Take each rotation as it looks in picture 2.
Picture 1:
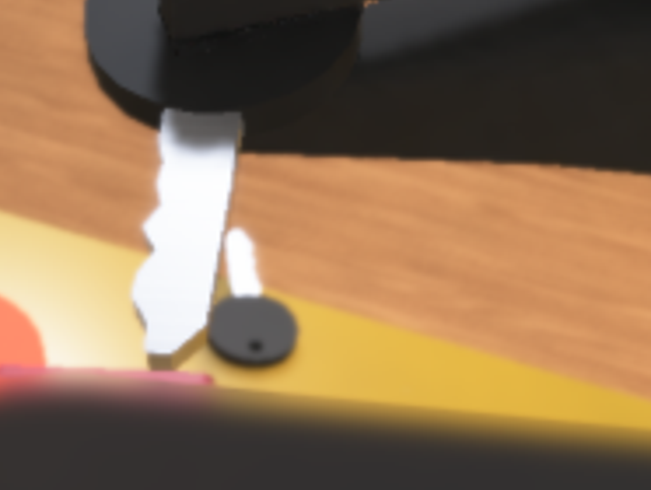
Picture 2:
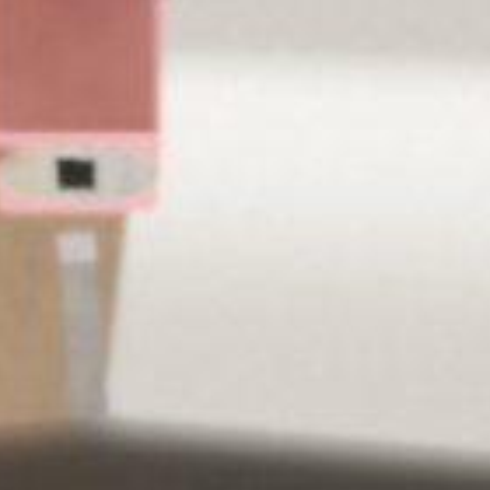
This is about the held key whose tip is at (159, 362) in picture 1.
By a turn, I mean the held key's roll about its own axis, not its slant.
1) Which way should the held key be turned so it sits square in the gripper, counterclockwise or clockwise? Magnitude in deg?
0°
